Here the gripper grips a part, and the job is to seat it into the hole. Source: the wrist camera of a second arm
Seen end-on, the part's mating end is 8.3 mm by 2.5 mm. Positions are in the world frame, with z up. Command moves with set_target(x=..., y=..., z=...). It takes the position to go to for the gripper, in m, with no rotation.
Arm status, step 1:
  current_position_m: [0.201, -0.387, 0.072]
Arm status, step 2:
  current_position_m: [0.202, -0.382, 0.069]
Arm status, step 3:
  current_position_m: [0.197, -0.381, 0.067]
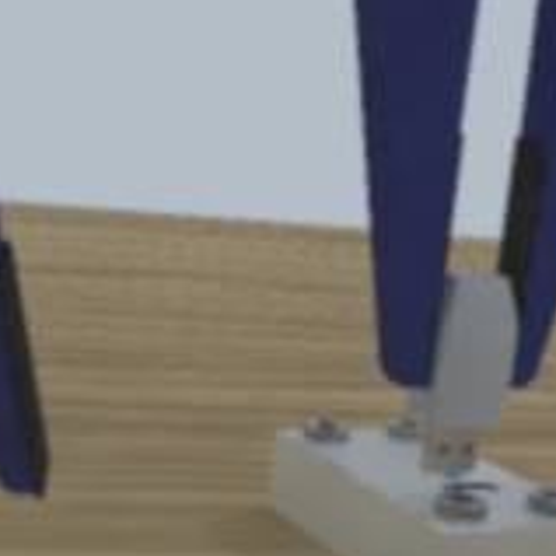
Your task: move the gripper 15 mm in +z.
set_target(x=0.197, y=-0.381, z=0.082)
